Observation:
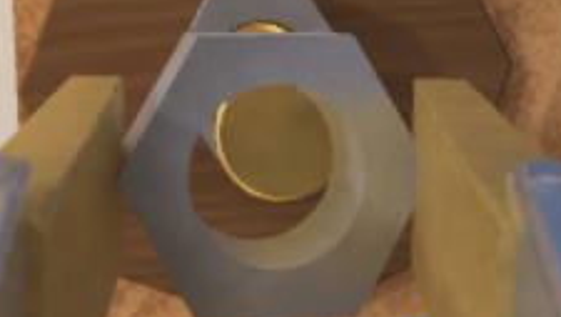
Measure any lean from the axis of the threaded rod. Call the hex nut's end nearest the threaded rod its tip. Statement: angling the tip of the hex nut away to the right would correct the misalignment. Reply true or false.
true
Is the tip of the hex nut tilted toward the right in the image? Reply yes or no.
no
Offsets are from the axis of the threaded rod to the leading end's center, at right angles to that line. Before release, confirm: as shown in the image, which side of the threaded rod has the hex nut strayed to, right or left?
Left
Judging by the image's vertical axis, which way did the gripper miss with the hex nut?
Down
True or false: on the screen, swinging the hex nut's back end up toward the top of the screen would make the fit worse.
True
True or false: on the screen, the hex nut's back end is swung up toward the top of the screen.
True
